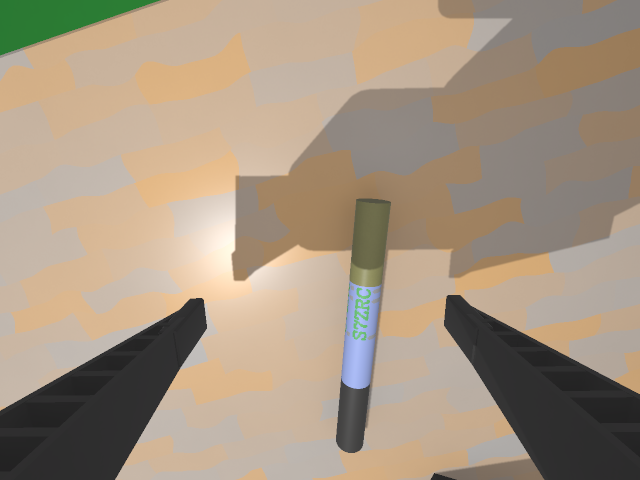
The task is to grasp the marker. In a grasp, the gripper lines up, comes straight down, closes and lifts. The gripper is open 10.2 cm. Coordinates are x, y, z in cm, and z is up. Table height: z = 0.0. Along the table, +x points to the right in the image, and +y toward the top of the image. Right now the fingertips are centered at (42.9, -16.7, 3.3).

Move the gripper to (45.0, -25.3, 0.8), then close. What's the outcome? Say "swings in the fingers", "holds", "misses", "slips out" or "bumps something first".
holds

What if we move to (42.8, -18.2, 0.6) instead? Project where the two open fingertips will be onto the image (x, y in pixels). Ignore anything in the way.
(224, 315) and (419, 313)

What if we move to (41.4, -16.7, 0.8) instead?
(194, 289) and (396, 287)

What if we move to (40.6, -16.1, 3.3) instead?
(151, 302) and (392, 299)

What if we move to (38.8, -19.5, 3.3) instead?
(122, 369) and (347, 367)

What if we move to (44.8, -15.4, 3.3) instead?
(249, 286) and (494, 282)
